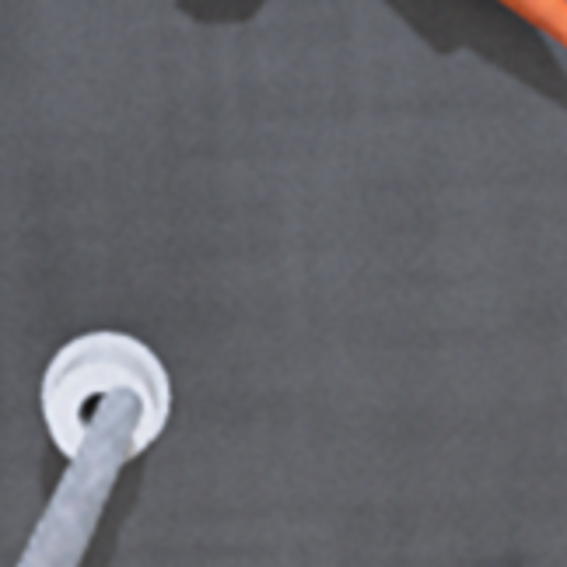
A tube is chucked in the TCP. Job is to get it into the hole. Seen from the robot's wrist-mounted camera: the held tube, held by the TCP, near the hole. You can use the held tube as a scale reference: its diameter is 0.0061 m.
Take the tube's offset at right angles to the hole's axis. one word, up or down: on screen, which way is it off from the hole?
up
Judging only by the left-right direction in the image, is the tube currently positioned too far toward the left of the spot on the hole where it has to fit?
No
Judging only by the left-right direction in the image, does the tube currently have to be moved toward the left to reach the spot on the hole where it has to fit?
Yes
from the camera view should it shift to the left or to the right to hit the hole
to the left
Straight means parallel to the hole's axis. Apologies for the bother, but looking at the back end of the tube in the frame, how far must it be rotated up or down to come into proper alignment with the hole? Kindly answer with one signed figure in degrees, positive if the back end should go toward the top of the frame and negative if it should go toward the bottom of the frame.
+8.9°
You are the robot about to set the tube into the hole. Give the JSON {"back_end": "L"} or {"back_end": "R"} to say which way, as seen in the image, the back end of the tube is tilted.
{"back_end": "L"}
